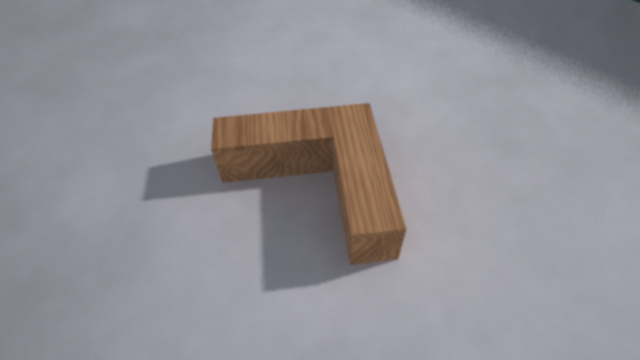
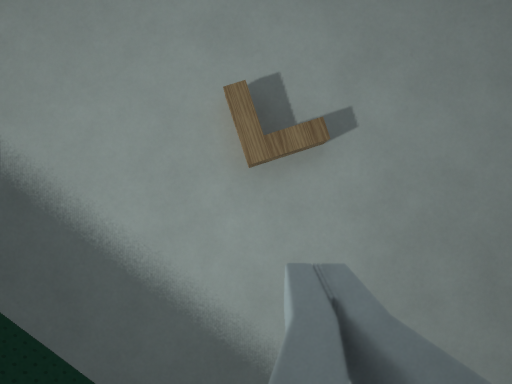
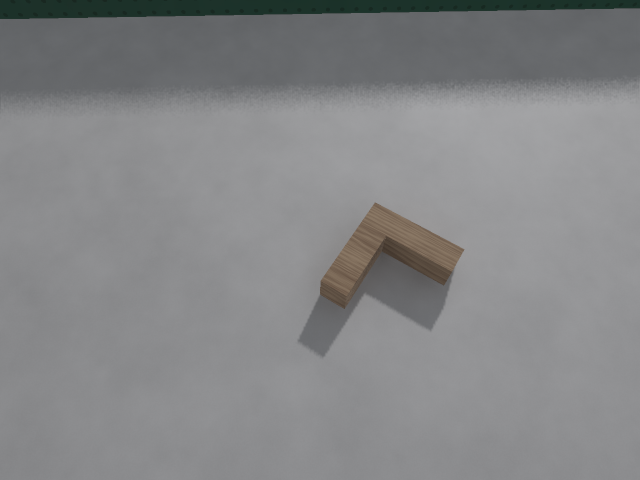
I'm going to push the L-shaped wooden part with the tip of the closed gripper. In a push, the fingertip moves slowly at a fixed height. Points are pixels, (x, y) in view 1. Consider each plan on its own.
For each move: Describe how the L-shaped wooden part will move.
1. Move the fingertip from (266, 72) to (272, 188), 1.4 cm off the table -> It slides, and turns counterclockwise by about 45° (seen from above).
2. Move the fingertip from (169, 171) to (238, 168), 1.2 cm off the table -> It slides along with almost no turn.
